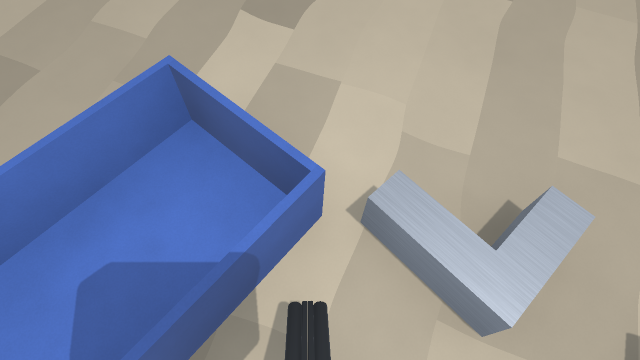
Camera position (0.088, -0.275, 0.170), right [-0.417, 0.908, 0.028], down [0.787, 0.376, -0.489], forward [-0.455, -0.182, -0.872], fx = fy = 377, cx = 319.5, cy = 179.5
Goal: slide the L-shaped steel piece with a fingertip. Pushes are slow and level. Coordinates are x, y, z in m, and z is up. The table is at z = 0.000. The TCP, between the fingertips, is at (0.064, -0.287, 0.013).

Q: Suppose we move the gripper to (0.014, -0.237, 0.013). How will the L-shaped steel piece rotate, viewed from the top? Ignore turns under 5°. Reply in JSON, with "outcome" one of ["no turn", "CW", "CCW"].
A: {"outcome": "no turn"}

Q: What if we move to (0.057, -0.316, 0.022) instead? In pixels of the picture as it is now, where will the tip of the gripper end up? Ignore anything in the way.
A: (249, 261)
